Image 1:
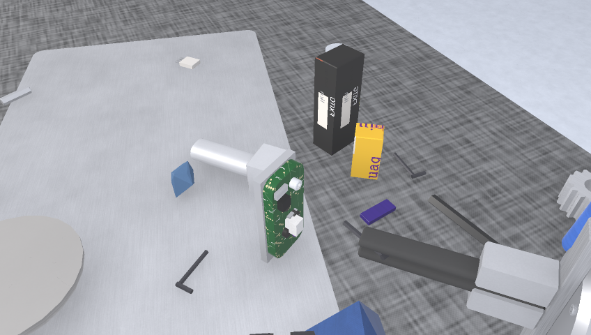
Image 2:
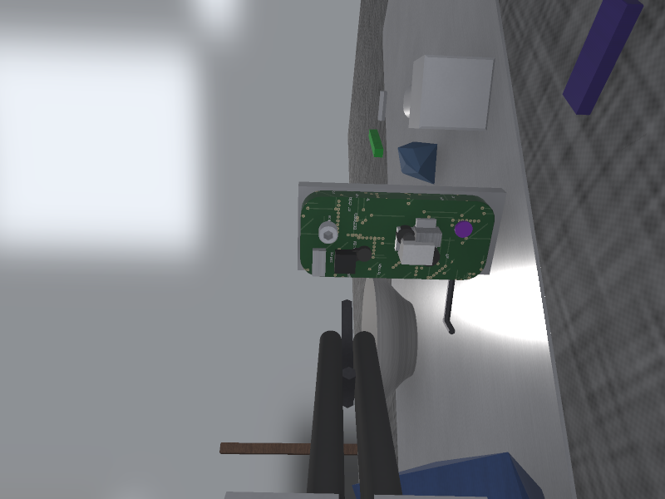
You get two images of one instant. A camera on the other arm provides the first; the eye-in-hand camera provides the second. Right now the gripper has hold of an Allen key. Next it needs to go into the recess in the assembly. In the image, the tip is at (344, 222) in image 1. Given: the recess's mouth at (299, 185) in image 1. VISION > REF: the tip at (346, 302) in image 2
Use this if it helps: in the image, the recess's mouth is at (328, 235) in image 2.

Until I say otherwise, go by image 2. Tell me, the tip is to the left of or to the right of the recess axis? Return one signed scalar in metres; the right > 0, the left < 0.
+0.004
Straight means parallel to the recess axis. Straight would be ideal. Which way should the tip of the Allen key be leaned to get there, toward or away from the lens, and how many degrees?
Away from the lens, 16.2°
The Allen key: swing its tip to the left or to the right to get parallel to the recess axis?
Left
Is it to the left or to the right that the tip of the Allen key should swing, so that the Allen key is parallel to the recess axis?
Left
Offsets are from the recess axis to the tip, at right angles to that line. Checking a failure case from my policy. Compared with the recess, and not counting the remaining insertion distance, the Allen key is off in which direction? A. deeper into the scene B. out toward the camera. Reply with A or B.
A
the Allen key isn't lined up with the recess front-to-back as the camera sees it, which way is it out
back, away from the camera
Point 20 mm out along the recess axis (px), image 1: (327, 199)
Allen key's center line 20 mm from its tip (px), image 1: (369, 243)
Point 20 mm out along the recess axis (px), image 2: (329, 261)
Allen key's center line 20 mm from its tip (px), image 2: (347, 360)
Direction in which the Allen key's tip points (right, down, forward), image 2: [0.02, -0.67, 0.74]
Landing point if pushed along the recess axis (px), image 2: (341, 249)
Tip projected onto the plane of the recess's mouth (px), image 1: (294, 196)
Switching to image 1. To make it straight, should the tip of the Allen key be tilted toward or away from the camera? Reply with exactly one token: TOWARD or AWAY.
TOWARD
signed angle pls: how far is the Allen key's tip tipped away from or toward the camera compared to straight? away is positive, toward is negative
+11.7°
